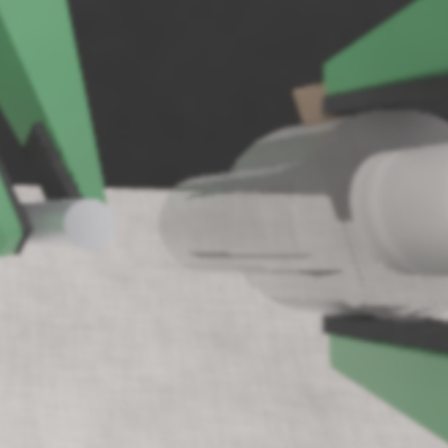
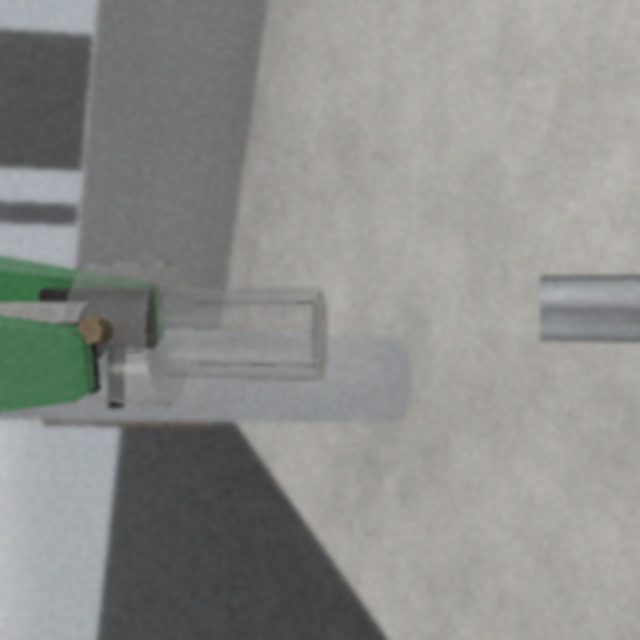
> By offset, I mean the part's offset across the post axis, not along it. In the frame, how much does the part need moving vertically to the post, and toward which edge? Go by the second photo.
4 mm, toward the top edge

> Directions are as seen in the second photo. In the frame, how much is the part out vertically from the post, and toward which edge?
4 mm, toward the bottom edge

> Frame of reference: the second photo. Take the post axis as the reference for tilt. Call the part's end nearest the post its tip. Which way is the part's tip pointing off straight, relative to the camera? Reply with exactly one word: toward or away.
away

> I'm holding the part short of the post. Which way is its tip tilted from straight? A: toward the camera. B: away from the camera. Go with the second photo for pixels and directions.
B

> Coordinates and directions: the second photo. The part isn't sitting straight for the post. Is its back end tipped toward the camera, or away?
Toward

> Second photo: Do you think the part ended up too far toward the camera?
No
